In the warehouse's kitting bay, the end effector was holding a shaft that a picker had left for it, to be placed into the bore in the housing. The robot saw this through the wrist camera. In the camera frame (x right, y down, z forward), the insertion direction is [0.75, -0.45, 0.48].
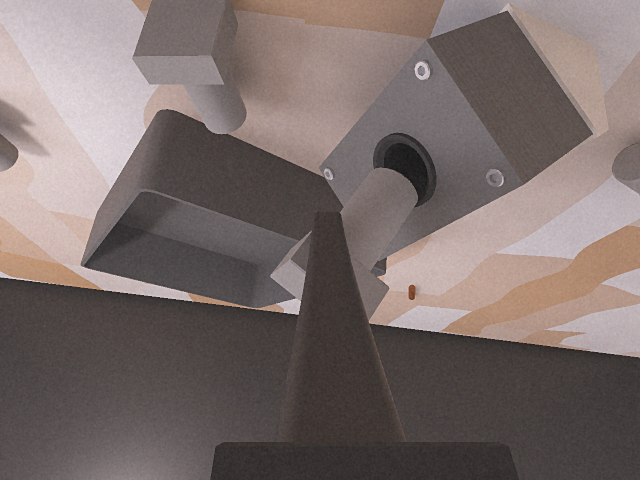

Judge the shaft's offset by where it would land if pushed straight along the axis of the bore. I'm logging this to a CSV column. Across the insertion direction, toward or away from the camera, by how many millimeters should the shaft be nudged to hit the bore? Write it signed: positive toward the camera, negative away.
1

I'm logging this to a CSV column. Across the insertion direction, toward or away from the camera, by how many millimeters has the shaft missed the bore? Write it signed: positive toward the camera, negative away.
-1

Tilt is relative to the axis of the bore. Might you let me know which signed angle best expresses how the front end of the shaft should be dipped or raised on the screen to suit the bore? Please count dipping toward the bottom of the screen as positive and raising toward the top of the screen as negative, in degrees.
+21°

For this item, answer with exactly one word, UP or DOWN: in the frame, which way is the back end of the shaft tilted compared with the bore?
DOWN

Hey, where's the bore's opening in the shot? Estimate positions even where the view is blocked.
(401,172)

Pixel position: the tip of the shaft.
(394,186)

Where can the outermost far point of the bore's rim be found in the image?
(385,181)

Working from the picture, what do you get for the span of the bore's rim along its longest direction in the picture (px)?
57

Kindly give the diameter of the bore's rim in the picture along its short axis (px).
39

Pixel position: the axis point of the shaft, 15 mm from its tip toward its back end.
(370,219)

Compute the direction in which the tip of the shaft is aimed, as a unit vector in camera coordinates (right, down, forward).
[0.56, -0.74, 0.37]

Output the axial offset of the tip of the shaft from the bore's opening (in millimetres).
4

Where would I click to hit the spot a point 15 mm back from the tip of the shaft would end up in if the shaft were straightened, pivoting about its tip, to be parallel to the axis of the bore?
(362,205)

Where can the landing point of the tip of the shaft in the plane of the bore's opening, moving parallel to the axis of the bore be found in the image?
(402,181)

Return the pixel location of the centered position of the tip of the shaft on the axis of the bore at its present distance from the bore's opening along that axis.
(392,177)

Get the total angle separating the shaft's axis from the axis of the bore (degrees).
21

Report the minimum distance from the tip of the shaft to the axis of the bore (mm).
3
